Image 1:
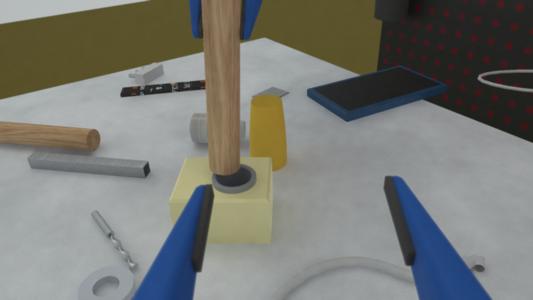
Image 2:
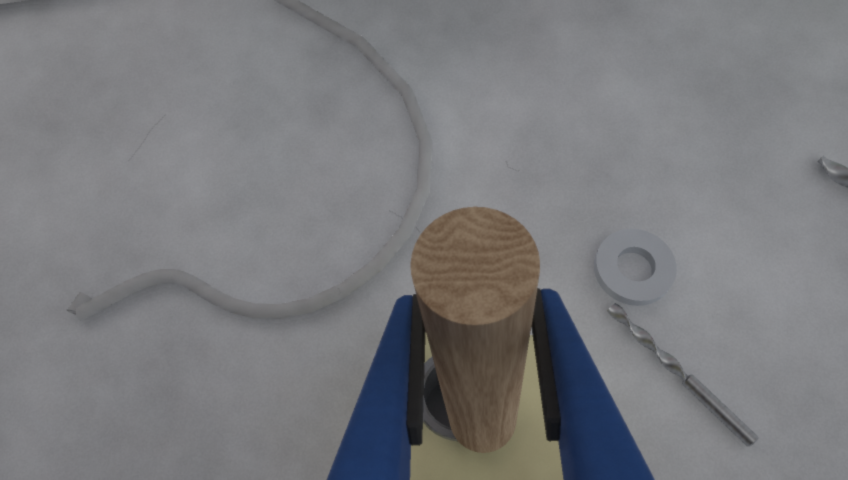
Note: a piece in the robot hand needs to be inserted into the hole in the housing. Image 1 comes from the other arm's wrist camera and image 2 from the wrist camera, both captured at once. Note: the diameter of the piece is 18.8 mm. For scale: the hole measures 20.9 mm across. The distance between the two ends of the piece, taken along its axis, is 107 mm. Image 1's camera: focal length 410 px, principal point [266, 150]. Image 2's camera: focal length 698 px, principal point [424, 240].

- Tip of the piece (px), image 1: [224, 166]
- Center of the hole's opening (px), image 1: [233, 175]
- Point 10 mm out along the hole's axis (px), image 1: [232, 161]
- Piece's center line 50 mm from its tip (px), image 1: [223, 90]
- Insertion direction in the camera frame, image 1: [0.04, 0.85, 0.52]
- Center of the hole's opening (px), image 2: [460, 391]
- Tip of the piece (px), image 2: [482, 418]
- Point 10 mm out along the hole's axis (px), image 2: [461, 382]
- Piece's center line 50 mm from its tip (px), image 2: [480, 370]
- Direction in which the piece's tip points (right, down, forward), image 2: [0.09, 0.44, 0.89]
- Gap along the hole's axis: 1.3 mm
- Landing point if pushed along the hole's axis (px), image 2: [482, 419]
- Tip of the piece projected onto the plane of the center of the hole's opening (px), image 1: [224, 168]

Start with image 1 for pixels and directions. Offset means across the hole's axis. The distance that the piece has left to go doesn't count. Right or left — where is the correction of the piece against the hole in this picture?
Right

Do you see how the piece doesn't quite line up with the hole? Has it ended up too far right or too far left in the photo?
It's ended up too far left.

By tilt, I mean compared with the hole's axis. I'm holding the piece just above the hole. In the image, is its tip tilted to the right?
No

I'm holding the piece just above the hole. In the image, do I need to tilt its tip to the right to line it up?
Yes

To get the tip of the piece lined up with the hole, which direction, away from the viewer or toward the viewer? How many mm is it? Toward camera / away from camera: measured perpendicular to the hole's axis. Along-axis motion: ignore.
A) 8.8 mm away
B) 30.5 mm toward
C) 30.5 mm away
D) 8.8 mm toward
D

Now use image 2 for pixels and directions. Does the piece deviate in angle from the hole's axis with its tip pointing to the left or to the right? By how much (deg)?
Right, 4°

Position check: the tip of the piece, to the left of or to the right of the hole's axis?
Right

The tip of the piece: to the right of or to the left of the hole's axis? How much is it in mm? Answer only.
Right, 6.2 mm

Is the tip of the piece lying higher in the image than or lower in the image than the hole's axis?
Lower
